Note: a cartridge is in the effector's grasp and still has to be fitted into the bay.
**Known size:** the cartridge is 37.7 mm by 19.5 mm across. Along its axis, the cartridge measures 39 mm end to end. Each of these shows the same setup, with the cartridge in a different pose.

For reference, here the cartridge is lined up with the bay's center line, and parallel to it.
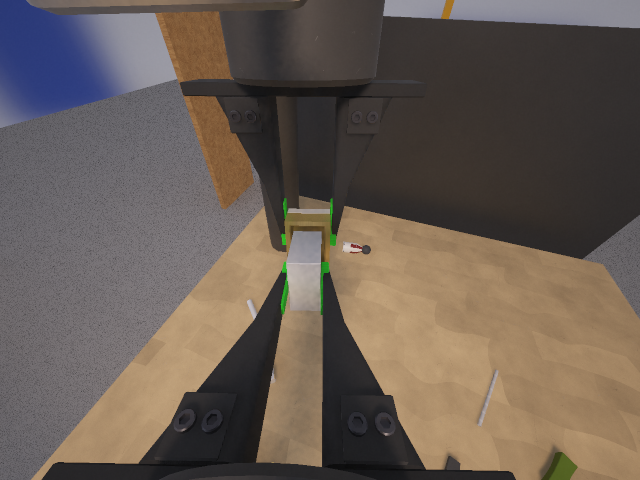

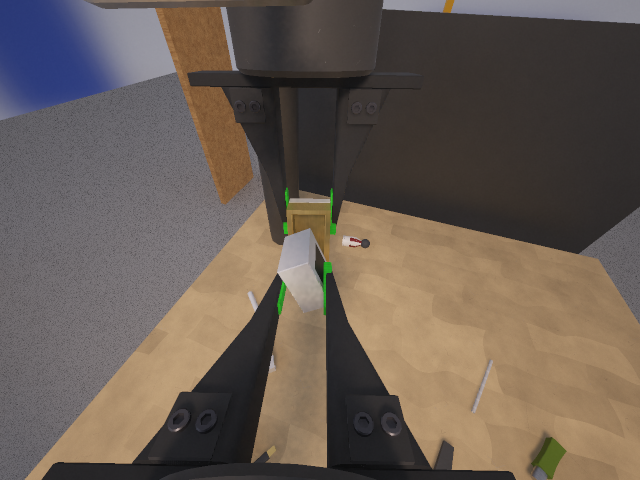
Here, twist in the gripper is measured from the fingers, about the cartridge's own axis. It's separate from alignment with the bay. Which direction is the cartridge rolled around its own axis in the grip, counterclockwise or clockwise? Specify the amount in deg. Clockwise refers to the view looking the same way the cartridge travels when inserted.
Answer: 22° counterclockwise
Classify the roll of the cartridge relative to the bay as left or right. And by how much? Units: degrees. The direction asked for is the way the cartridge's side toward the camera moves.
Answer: 22° left
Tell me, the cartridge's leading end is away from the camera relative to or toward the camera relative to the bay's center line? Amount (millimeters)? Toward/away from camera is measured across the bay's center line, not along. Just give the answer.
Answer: 3 mm away
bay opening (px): (309,240)

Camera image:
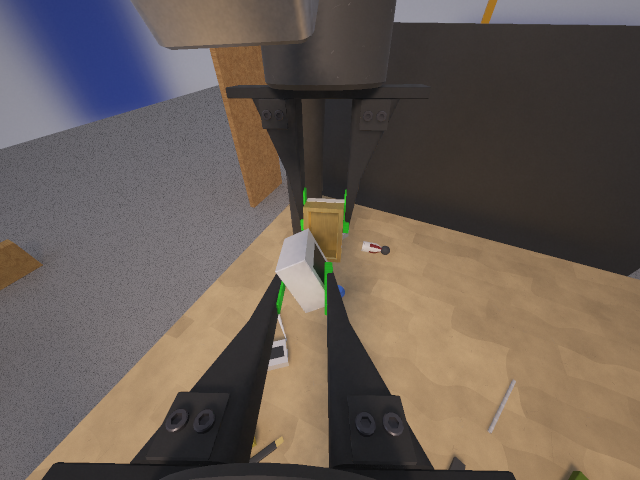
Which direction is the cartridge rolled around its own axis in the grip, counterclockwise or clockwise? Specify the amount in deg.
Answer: 27° counterclockwise
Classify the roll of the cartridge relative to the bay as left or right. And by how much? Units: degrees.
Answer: 27° left
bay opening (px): (322,236)

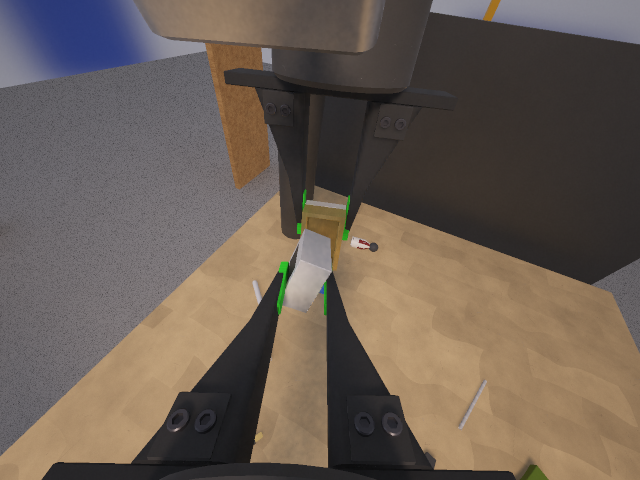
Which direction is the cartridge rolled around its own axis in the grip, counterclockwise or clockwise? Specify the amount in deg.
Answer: 24° clockwise
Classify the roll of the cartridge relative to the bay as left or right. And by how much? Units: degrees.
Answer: 19° right
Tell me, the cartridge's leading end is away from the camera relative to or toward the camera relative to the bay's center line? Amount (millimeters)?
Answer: 2 mm away
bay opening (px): (320,243)

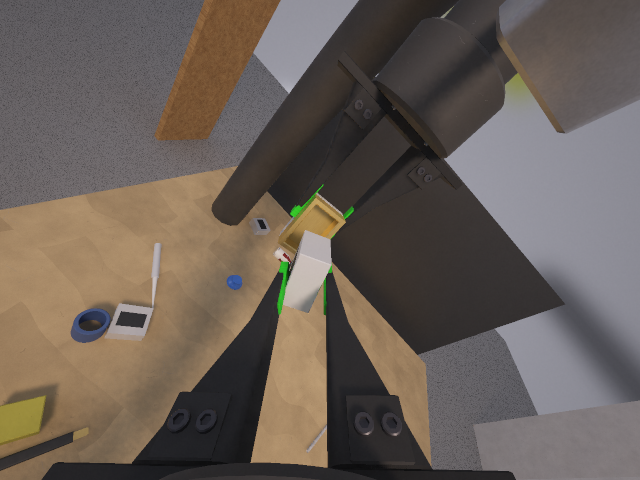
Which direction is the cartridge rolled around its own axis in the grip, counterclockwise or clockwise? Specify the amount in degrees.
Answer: 21° clockwise
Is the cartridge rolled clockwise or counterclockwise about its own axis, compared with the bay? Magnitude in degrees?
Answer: 18° counterclockwise
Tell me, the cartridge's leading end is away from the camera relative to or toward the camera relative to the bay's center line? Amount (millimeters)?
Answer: 8 mm away
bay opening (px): (311,232)

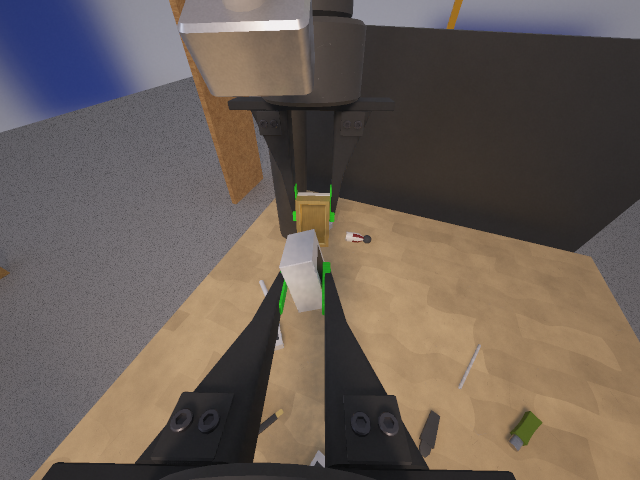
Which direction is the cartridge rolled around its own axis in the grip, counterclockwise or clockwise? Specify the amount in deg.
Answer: 15° counterclockwise
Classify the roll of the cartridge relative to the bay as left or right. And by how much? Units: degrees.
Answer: 15° left
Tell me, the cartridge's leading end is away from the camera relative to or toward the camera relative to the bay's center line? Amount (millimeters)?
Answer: 8 mm toward
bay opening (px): (312,225)
